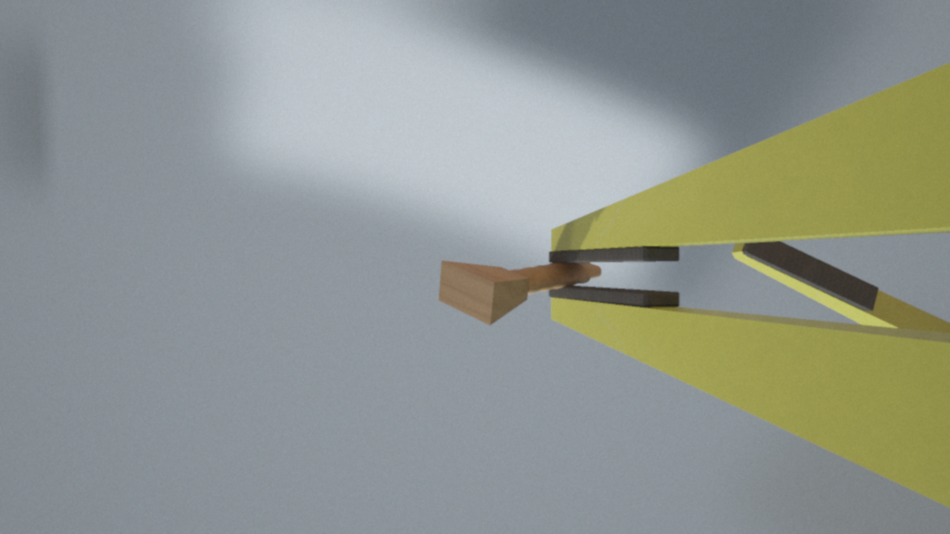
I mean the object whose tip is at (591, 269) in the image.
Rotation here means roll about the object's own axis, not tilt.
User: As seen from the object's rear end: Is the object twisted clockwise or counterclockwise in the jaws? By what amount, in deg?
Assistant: Clockwise, 15°
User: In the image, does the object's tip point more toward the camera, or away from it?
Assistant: Away
